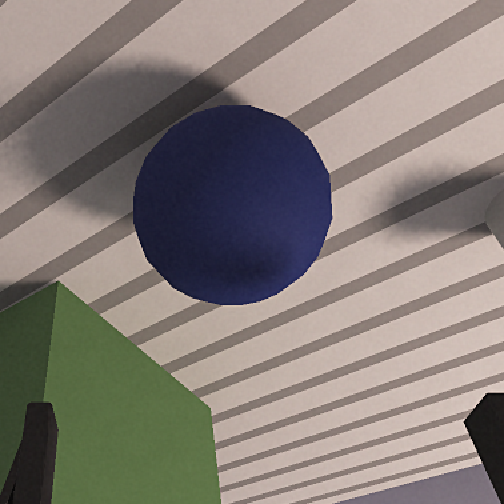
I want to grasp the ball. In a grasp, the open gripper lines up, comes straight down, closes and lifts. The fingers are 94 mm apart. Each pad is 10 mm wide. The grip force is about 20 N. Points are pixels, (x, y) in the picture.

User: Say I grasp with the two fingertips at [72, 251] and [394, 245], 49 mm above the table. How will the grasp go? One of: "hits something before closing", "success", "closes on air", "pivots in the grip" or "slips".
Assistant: slips
